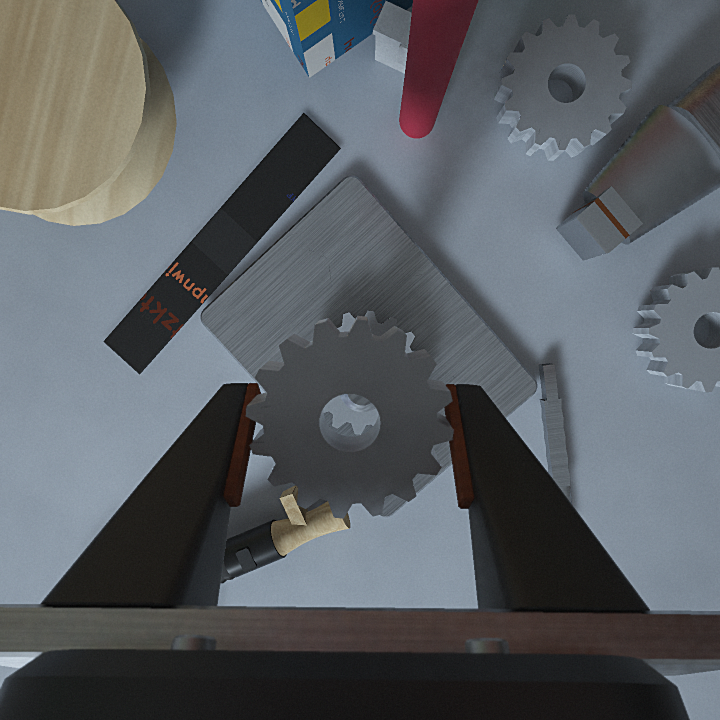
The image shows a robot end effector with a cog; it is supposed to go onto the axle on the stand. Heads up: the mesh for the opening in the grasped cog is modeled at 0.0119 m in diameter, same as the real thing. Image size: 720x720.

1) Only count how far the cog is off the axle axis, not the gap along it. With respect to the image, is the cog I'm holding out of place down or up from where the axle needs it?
down
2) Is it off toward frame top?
No
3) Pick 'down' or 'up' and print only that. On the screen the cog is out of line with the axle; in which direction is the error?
down
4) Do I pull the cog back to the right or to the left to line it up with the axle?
right
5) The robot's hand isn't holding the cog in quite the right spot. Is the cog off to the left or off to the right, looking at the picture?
It's off to the left.
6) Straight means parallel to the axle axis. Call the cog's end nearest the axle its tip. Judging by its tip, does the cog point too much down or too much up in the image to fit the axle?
up
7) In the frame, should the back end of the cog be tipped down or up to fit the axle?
up
